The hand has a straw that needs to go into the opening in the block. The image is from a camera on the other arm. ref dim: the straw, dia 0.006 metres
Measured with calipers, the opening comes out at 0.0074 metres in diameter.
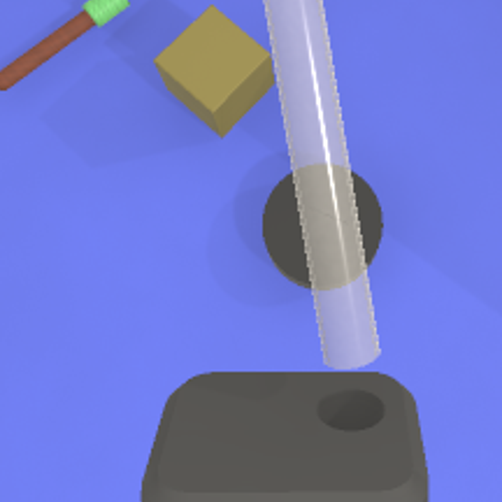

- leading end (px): x=351, y=355
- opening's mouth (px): x=350, y=409
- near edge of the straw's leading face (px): x=351, y=368
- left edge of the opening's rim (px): x=316, y=408

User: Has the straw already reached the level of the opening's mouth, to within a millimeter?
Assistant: no
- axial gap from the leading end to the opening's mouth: 5.4 mm
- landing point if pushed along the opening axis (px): x=351, y=402

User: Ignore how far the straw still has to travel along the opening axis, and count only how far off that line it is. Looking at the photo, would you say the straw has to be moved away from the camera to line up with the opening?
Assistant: No

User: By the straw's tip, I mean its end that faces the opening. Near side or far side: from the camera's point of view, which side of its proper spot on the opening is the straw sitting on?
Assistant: Far side

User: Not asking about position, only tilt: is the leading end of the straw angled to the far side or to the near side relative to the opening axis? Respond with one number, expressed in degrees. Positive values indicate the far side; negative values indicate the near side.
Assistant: -6

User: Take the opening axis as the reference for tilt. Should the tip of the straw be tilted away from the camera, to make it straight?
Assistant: Yes
